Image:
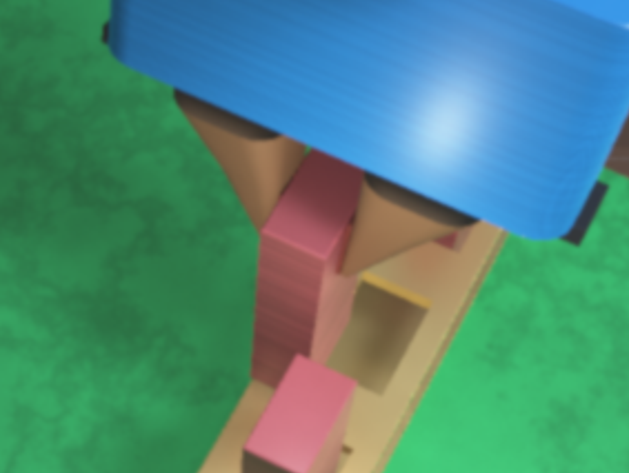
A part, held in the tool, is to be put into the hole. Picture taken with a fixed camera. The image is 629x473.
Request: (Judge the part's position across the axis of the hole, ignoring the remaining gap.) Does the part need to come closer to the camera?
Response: No.

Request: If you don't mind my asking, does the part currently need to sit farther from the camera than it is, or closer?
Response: farther

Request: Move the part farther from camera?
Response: Yes

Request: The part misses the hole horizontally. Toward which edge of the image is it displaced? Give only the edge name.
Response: left

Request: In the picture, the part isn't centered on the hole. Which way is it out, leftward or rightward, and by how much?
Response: Leftward, 21.7 mm

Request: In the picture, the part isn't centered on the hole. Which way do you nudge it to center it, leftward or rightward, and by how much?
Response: Rightward, 21.7 mm
